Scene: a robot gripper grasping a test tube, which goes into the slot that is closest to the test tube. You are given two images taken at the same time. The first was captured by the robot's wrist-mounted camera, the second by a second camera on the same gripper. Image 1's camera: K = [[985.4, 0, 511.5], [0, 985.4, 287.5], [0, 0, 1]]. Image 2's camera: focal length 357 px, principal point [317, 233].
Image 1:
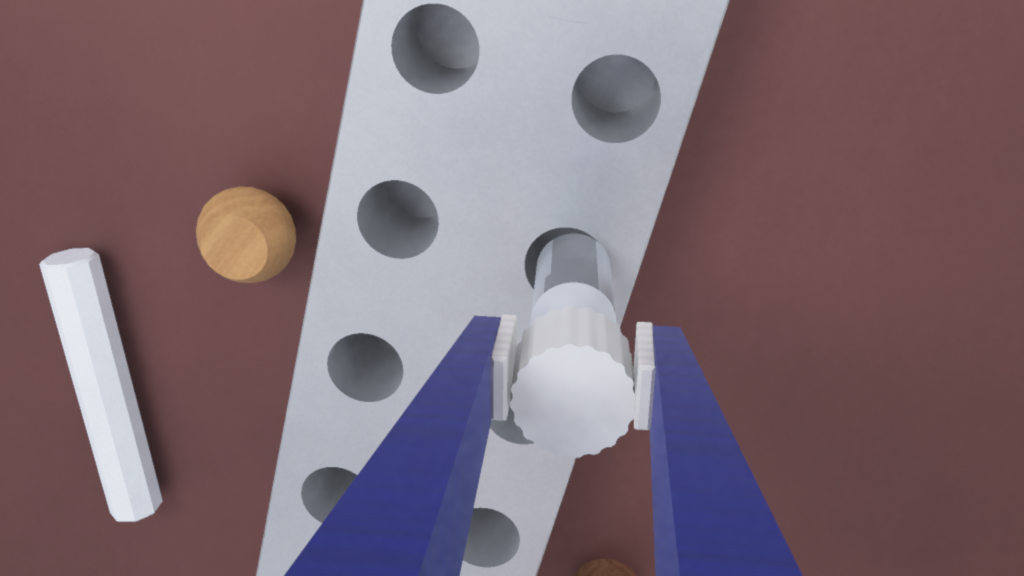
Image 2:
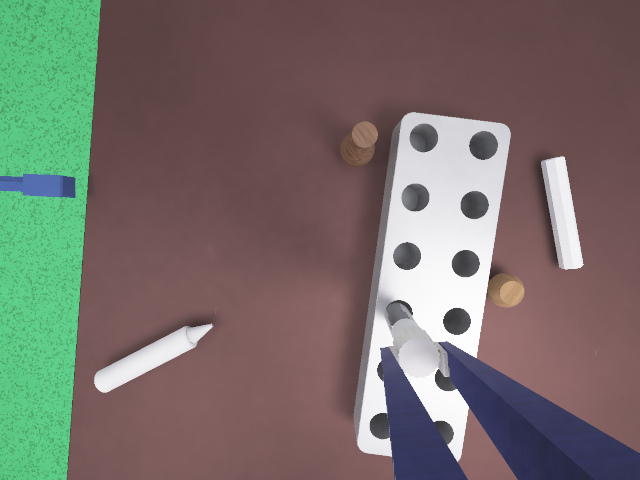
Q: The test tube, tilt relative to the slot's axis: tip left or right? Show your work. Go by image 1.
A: Tip at [573, 267]
50 mm back along its center line: [573, 376]
If it were straight, that would be at [559, 387]
The difference has a component of 11.9 px right
At about 6.57 px/mm, that's 11.9 / 6.57 = 1.8 mm
Its back end leans asin(1.8 / 50) = 2° that way, so its tip points left
Answer: left
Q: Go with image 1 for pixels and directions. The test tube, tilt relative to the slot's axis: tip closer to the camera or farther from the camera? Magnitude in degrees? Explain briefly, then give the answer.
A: If it were straight, the test tube would be seen about 22° from end-on
It's seen about 19° from end-on
Its back end leans 22 - 19 = 3° closer to the camera, so its tip points farther from the camera
Answer: farther, 3°
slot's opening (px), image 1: [565, 266]
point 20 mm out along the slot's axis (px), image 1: [560, 307]
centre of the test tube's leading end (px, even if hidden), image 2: [396, 314]
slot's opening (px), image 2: [398, 313]
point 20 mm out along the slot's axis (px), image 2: [406, 323]
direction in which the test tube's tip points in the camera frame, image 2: [0.05, -0.10, 0.99]
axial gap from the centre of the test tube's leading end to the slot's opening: 0.5 mm
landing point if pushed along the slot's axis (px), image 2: [396, 314]
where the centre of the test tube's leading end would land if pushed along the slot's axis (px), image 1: [573, 266]
